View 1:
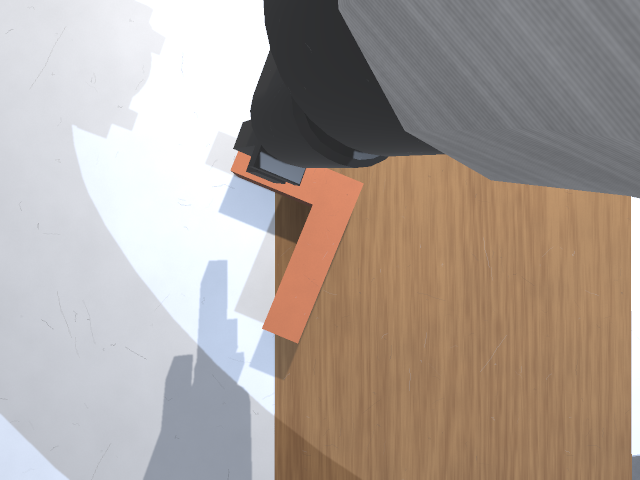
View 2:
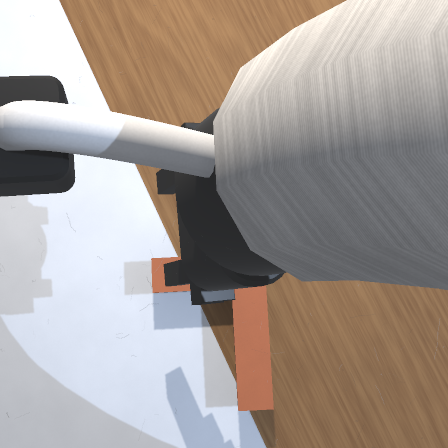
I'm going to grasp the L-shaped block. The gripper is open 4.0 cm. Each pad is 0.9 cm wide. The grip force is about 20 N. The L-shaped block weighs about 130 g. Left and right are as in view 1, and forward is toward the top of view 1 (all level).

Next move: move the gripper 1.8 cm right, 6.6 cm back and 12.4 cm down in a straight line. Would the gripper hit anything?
Yes.
